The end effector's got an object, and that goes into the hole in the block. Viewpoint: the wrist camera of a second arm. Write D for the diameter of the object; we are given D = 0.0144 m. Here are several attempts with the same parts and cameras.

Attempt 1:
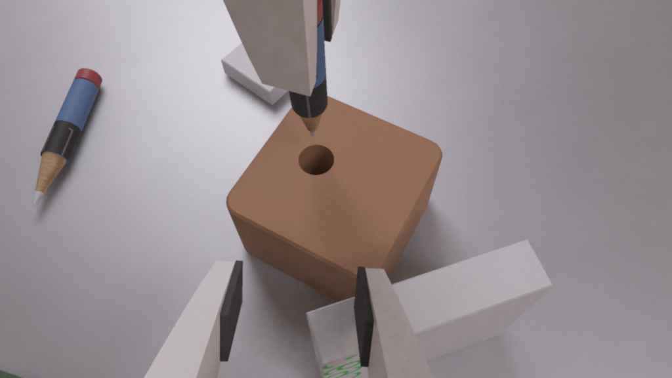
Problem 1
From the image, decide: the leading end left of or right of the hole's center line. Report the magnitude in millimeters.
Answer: 0.4 mm left

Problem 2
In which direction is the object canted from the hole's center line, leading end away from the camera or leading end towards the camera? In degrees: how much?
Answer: 8° away

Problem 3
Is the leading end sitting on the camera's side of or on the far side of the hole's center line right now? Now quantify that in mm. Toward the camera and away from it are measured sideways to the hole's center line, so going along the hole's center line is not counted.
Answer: 5.3 mm to the far side
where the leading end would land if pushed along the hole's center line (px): (314, 150)

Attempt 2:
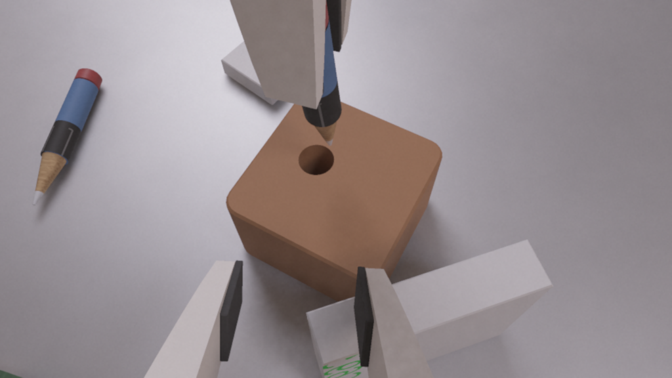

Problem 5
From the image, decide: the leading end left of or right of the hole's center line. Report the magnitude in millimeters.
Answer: 6.5 mm right

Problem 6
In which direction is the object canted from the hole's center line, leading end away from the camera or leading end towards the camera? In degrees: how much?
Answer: 7° away

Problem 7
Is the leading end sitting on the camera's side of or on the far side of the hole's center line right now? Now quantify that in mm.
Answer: 2.4 mm to the camera's side
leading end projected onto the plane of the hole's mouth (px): (330, 163)

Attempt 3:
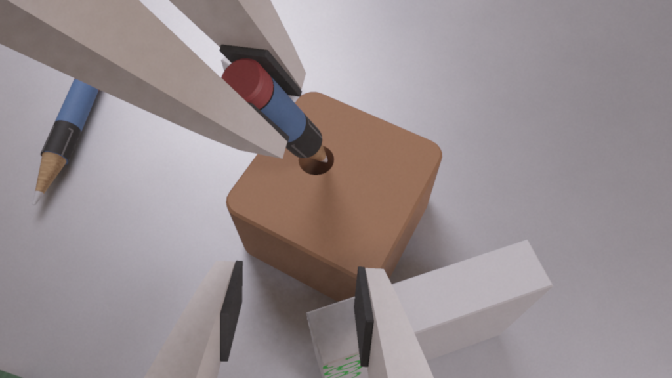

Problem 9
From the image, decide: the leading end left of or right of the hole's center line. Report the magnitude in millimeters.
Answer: 4.3 mm right

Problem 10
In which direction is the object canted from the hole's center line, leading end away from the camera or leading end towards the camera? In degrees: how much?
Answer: 14° away

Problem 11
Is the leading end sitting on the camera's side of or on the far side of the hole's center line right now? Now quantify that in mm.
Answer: 1.8 mm to the camera's side
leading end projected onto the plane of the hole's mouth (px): (326, 162)

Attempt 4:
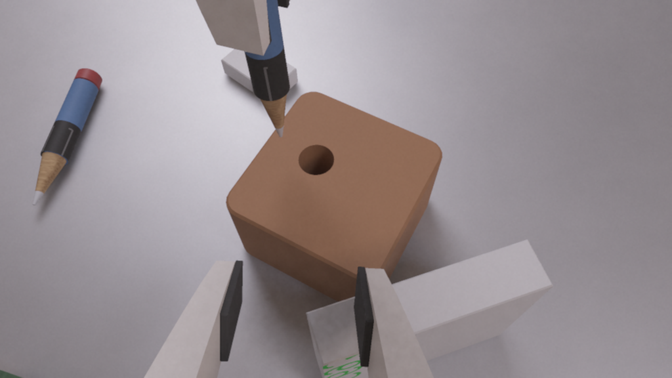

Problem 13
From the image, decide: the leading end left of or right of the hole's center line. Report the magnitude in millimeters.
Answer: 14.2 mm left

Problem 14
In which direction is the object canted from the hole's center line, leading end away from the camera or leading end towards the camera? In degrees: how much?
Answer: 6° towards

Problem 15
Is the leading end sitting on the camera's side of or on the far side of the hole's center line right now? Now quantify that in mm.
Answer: 5.2 mm to the far side
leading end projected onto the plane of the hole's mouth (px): (284, 154)

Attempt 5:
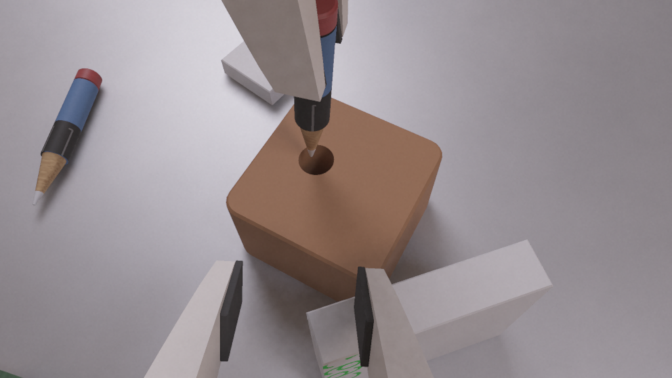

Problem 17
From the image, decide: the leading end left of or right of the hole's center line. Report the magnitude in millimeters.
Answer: 2.1 mm left

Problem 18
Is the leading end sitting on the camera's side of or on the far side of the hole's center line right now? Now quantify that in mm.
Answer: 0.9 mm to the far side
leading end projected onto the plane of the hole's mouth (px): (311, 158)

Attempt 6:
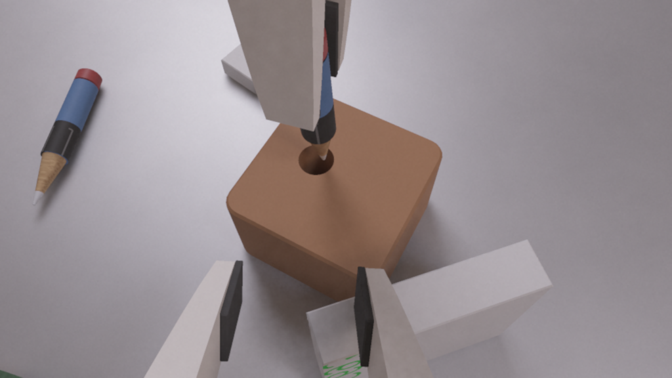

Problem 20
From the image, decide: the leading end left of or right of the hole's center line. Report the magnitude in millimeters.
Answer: 3.4 mm right

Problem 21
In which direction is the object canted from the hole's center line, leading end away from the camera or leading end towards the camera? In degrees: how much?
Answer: 7° away

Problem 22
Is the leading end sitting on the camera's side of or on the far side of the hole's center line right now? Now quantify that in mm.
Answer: 0.7 mm to the camera's side
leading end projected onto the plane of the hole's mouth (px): (323, 160)

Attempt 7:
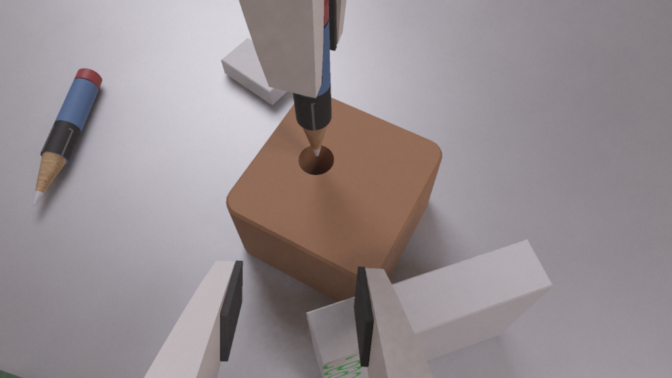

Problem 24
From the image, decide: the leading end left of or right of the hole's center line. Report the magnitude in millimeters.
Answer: 0.5 mm right

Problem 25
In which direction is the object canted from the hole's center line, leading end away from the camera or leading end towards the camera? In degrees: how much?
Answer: 0°

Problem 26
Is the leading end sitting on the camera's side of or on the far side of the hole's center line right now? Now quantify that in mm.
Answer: 0.6 mm to the camera's side
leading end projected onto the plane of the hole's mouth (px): (317, 160)

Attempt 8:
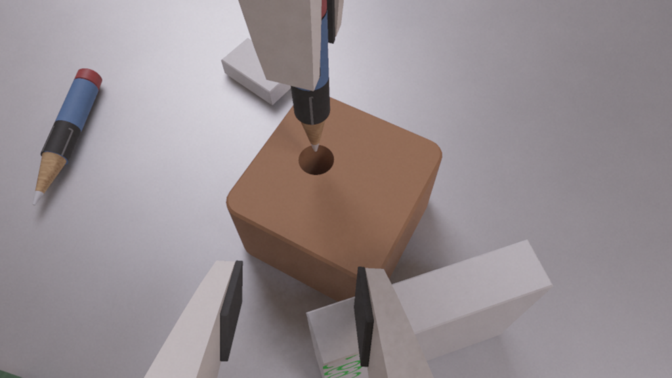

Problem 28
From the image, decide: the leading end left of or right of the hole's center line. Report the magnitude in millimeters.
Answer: 0.0 mm

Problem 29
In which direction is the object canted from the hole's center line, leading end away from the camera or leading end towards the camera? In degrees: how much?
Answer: 0°

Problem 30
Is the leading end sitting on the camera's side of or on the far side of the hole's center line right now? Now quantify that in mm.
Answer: 0.0 mm
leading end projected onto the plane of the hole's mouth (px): (316, 159)
